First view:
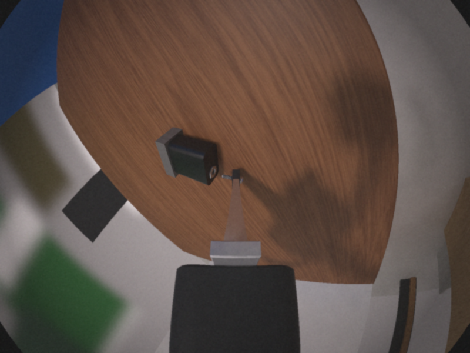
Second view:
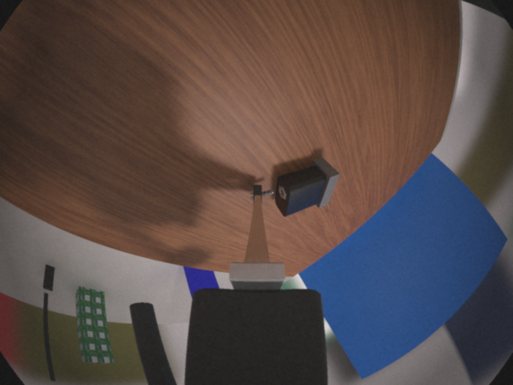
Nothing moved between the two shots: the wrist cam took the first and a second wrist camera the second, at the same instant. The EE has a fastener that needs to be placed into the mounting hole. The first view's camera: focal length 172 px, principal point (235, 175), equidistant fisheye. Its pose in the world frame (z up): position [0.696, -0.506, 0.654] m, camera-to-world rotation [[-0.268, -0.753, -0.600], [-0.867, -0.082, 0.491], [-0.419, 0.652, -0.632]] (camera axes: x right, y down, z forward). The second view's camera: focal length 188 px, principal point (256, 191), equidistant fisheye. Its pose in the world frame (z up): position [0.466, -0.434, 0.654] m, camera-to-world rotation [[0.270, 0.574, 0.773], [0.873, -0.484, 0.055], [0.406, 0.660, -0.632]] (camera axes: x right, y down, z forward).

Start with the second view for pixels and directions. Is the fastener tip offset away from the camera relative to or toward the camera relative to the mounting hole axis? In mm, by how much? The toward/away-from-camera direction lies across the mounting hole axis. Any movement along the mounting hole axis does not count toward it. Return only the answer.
Toward, 1.5 mm

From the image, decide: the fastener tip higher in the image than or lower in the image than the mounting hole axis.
Higher

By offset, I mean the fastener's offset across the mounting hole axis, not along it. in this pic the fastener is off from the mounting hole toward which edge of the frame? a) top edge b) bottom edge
a

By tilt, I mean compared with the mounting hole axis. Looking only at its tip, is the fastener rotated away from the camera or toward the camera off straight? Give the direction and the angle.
Toward the camera, 6°

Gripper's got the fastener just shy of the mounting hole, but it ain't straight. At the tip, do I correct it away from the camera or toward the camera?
Away

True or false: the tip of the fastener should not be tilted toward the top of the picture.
False

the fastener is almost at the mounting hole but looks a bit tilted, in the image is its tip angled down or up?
its tip is angled down.
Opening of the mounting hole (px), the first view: (213, 172)
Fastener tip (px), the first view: (222, 176)
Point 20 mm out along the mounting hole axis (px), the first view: (232, 178)
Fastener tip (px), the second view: (272, 191)
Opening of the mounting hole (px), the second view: (281, 192)
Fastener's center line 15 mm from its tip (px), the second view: (256, 195)
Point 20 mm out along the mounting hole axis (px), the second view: (261, 199)
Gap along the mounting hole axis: 8.8 mm
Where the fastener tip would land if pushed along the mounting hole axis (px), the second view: (281, 188)
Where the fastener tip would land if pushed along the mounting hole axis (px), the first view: (214, 173)
